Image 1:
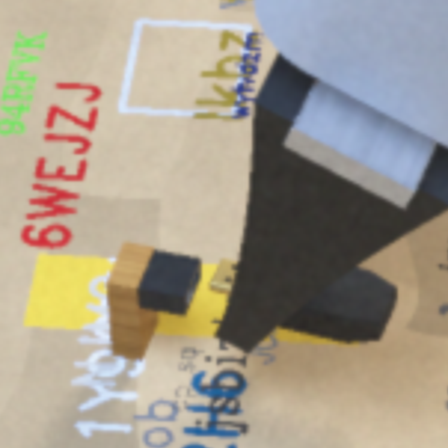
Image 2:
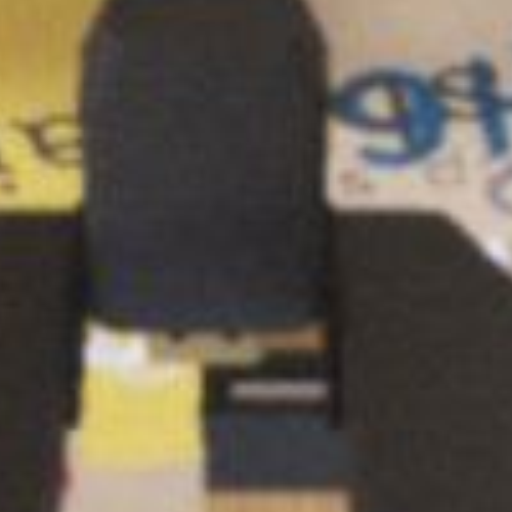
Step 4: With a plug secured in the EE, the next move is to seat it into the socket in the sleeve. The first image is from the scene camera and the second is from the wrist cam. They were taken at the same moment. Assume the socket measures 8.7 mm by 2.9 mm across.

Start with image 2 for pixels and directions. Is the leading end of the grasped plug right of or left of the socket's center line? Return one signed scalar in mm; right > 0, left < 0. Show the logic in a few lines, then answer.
Tip at [204, 351], socket at [280, 382]
Gap along the axis ≈ 3.0 mm
Pushed straight in, it lands at [207, 376]
Its miss has a component of 71.9 px left
Scale that way ≈ 14.44 px/mm
Offset = 71.9 / 14.44 = 5.0 mm
=> -5.0
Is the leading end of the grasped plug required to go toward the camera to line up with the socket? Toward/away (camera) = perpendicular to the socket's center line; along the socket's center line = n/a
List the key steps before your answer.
Image 2: tip at [204, 351], socket at [280, 382]
Image 1: tip at [215, 274], socket at [193, 287]
Let g be the gap along the axis, d the offset away from image 2's camera, and s the offset to the right in image 2
s ≈ -5.0 mm
In image 2 it looks 2.5 mm out along the axis: 0.55 g + 0.83 d + 0.02 s = 2.5
In image 1 it looks 3.8 mm out along the axis: 0.97 g + 0.18 d - 0.14 s = 3.8
Solving: g = 3.0 mm, d = 1.2 mm
=> yes
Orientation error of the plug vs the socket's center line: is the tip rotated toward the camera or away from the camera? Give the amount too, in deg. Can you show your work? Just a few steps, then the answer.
Tip at [204, 351]
30 mm back along its center line: [204, 71]
If it were straight, that would be at [173, 68]
The difference has a component of 5.4 px toward the camera
At about 12.65 px/mm, that's 5.4 / 12.65 = 0.4 mm
Its rear end leans asin(0.4 / 30) = 1° that way, so its tip points away from the camera
=> away, 1 degree
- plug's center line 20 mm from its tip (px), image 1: [311, 296]
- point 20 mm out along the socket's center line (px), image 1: [291, 305]
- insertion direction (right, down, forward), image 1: [-0.96, -0.20, 0.21]
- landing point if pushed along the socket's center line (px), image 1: [200, 271]
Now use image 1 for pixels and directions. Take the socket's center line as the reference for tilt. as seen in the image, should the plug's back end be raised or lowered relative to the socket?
it should be raised.
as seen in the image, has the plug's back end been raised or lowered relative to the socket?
it's been lowered.
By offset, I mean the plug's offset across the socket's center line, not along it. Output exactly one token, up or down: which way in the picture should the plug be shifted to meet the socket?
down
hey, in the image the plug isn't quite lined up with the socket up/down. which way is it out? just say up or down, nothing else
up
